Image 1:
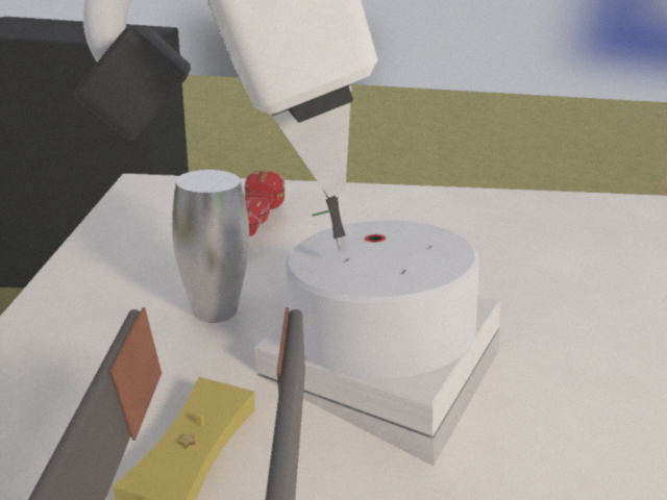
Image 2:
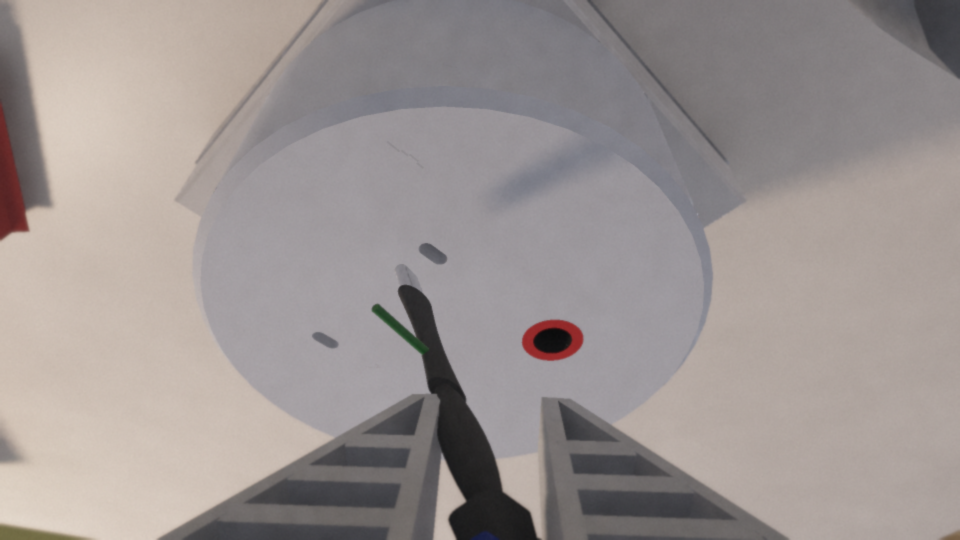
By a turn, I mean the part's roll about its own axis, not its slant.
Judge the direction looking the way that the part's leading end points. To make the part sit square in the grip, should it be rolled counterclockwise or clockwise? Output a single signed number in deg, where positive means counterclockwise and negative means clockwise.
-32
